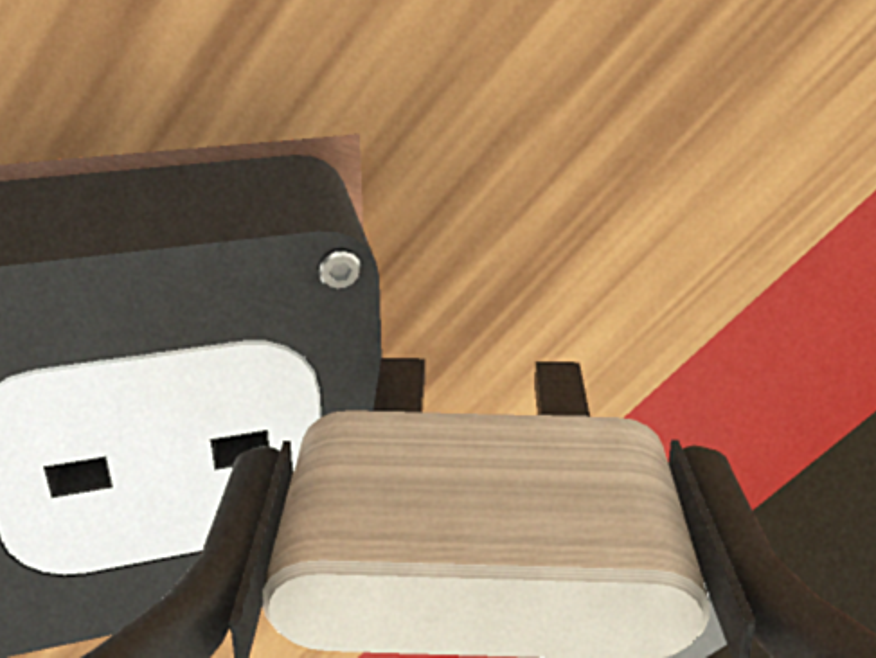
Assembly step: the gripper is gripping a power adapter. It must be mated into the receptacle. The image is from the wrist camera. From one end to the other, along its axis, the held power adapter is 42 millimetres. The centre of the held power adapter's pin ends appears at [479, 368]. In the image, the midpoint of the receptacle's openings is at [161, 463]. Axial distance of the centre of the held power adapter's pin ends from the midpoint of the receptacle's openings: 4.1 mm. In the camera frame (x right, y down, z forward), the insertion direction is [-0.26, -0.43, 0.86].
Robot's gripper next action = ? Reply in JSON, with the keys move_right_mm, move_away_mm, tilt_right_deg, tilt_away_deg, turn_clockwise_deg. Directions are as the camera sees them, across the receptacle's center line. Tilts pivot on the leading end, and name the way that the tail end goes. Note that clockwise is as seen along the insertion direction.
{"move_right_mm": -46.5, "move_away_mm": 5.7, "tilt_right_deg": 17, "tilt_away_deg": 1, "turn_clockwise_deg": 0}
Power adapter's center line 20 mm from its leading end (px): [481, 466]
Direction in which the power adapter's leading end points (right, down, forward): [0.03, -0.45, 0.89]
